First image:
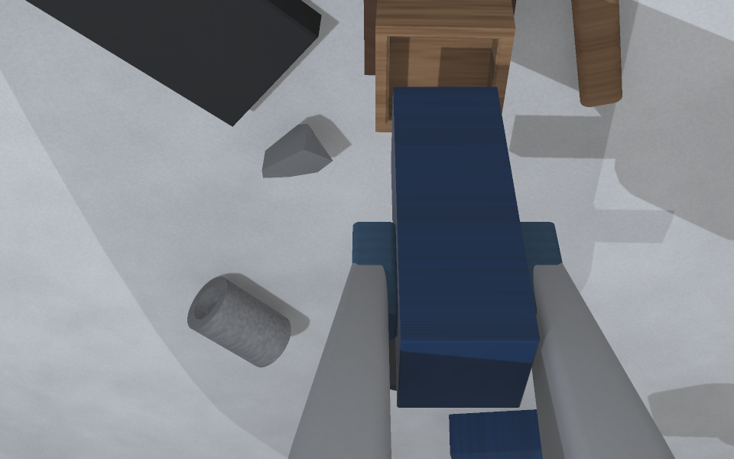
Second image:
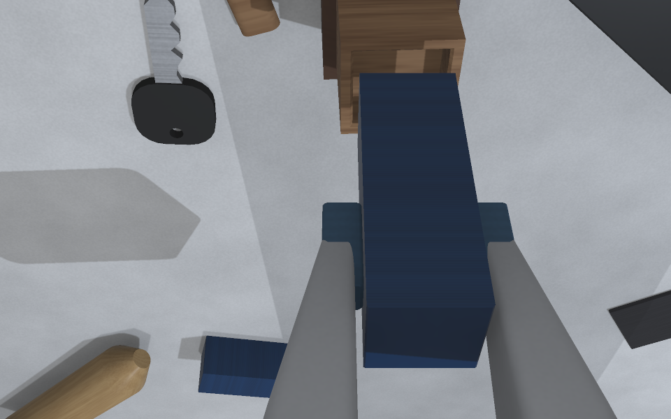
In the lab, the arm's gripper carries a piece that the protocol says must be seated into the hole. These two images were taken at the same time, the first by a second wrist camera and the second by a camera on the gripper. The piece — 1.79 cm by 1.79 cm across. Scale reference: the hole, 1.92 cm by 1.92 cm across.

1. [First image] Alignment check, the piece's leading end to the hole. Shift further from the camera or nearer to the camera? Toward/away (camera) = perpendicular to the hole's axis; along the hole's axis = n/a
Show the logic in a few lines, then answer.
The first image: tip at (441, 125), hole at (440, 83)
The second image: tip at (404, 108), hole at (399, 89)
Let g be the gap along the axis, d the offset away from the first image's camera, and s the offset to the right in the first image
s ≈ -0.1 mm
In the first image it looks 7.3 mm out along the axis: 0.61 g + 0.79 d = 7.3
In the second image it looks 3.8 mm out along the axis: 0.65 g - 0.75 d - 0.06 s = 3.8
Solving: g = 8.7 mm, d = 2.5 mm
=> Nearer

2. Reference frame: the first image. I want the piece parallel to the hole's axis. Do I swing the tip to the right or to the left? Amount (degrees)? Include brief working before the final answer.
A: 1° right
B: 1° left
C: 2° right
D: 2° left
Tip at (441, 125)
50 mm back along its center line: (463, 366)
If it were straight, that would be at (448, 363)
The difference has a component of 14.3 px to the right
At about 7.29 px/mm, that's 14.3 / 7.29 = 2.0 mm
Its rear end leans asin(2.0 / 50) = 2° that way, so its tip points to the left
=> C

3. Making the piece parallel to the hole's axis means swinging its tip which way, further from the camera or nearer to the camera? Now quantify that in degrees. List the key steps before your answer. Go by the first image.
Tip at (441, 125)
50 mm back along its center line: (463, 366)
If it were straight, that would be at (448, 363)
The difference has a component of 3.6 px further from the camera
At about 3.89 px/mm, that's 3.6 / 3.89 = 0.9 mm
Its rear end leans asin(0.9 / 50) = 1° that way, so its tip points nearer to the camera
=> Further, 1°
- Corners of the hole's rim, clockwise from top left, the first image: (390, 38), (498, 41), (486, 124), (388, 122)
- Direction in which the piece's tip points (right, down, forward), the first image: [0.00, -0.76, 0.65]
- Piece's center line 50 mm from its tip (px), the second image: (424, 329)
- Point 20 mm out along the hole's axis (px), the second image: (409, 159)
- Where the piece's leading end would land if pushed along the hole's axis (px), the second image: (399, 80)
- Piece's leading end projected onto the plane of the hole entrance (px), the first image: (440, 94)

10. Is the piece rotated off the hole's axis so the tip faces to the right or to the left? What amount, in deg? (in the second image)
Right, 2°

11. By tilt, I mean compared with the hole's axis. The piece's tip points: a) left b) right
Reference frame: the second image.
b
